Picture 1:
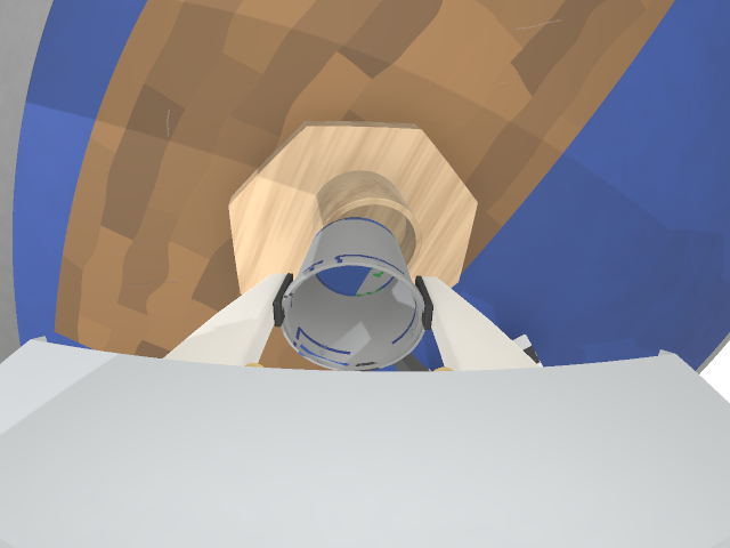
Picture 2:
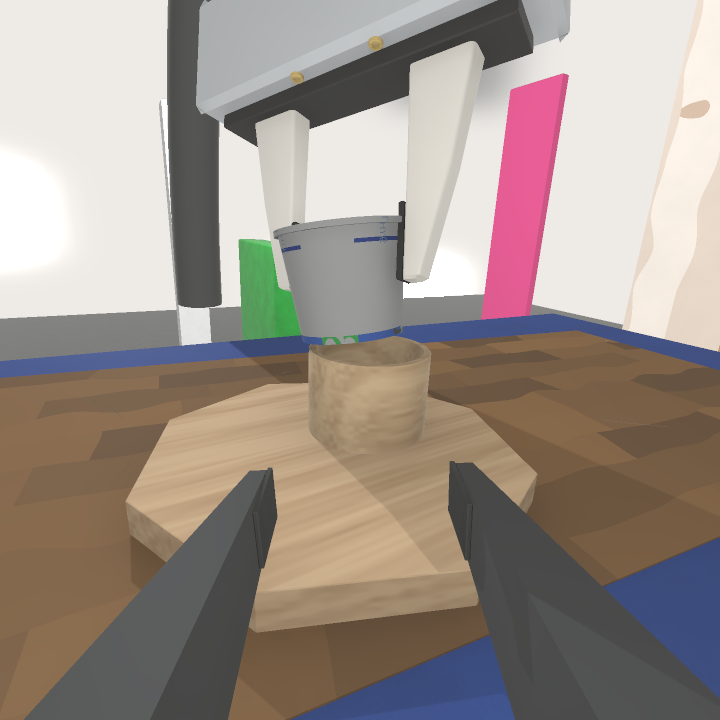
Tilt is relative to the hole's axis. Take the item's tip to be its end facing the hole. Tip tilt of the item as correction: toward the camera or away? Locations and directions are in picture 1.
As correction, the tip should be tilted 3° toward the camera.
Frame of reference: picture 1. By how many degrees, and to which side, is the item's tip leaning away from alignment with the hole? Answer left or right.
10 degrees, right
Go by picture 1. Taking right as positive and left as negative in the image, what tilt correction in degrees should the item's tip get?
-10°
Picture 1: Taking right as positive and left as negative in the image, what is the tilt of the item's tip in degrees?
10°
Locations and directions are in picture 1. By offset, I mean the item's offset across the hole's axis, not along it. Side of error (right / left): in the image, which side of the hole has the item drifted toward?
Left
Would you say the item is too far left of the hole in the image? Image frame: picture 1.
Yes
